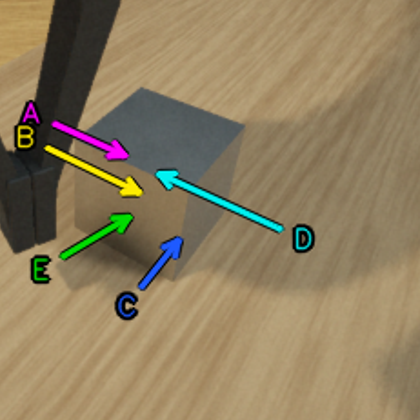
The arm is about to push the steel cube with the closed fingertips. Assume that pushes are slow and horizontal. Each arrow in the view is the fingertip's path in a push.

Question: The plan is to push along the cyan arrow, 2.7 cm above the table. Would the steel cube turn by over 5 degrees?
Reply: Yes.

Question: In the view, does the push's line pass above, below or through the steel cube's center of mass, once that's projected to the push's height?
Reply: Below it

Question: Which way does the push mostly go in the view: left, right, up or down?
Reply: left

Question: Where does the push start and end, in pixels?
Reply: From (280, 228) to (159, 174)
